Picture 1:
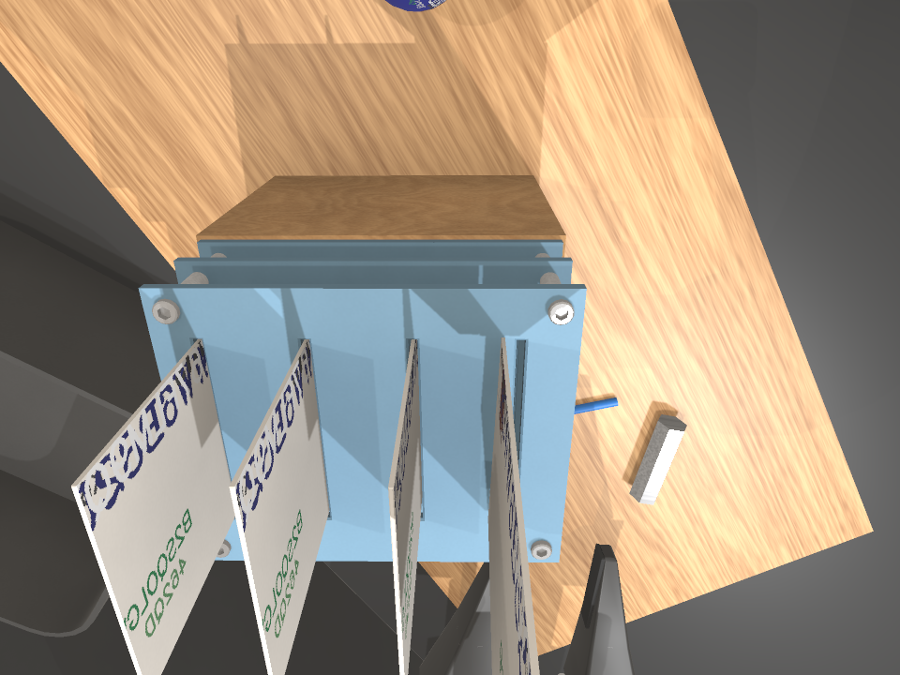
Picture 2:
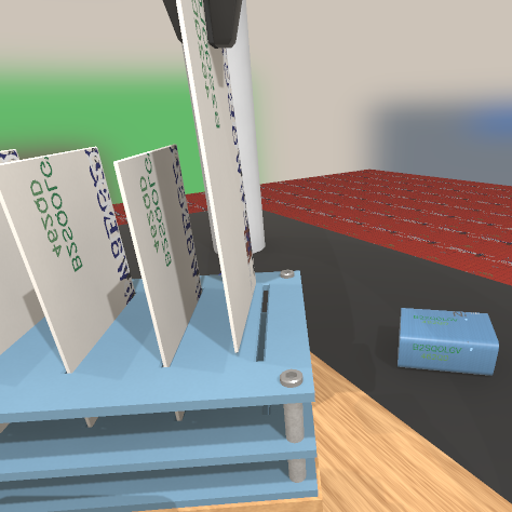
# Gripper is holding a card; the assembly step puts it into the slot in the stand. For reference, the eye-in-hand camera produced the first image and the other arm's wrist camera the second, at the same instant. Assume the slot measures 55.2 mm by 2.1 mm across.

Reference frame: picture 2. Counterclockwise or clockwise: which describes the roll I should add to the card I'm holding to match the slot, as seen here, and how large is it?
Counterclockwise, 2°.
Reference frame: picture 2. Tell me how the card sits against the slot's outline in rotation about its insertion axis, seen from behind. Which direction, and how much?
Clockwise, 2 degrees
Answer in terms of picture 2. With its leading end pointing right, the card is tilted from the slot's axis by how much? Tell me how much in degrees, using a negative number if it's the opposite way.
1
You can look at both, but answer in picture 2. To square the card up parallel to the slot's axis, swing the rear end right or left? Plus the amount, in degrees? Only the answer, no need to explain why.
1 degree right
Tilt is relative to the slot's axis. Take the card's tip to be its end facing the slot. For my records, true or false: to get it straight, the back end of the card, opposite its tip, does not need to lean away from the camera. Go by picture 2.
True
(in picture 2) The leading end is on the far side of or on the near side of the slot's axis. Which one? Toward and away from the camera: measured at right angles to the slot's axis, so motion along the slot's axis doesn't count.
far side
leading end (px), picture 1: [495, 433]
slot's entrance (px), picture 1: [516, 437]
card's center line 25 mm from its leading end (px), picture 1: [499, 499]
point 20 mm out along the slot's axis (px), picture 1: [523, 489]
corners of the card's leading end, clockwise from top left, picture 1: [500, 342], [504, 342], [491, 513], [488, 513]
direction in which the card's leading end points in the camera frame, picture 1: [0.04, -0.42, 0.91]
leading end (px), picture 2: [247, 311]
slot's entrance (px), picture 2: [263, 315]
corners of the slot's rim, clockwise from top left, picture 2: [263, 284], [268, 284], [263, 359], [255, 360]
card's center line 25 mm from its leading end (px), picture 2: [237, 238]
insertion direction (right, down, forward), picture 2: [0.03, 0.88, 0.47]
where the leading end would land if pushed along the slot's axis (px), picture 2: [247, 313]
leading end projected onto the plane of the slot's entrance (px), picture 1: [495, 431]
